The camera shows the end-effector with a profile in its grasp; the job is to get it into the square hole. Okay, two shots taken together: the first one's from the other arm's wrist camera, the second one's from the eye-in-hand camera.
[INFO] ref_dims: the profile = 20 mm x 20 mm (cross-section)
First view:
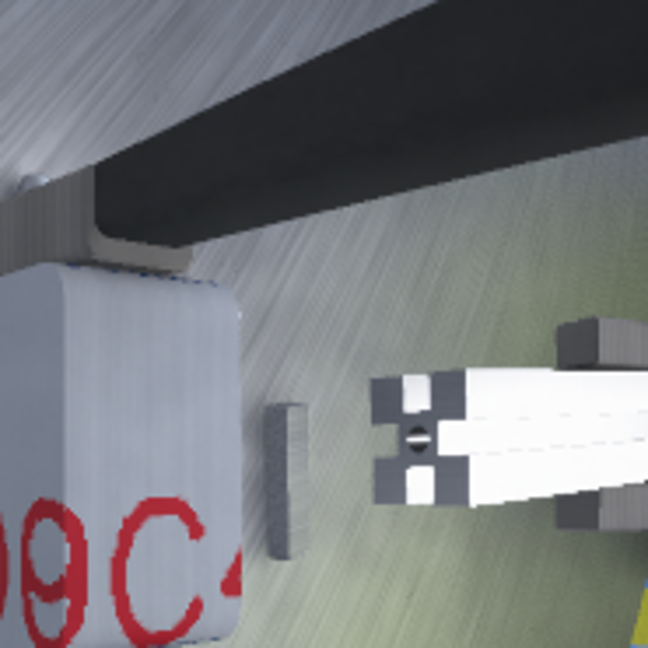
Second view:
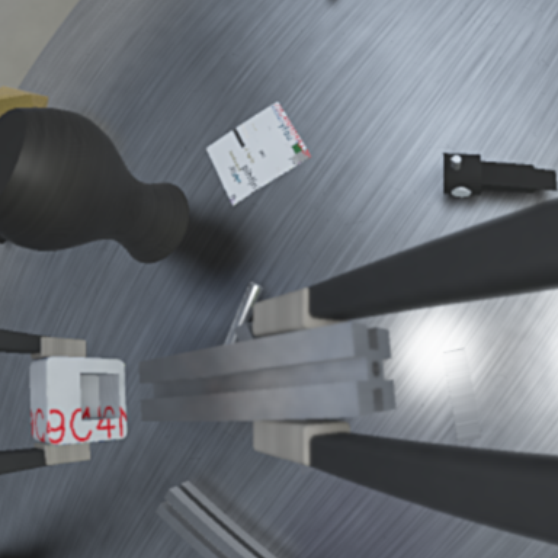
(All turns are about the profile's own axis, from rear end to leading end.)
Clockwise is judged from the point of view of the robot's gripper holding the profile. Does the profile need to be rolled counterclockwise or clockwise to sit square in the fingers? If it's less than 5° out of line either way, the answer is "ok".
ok
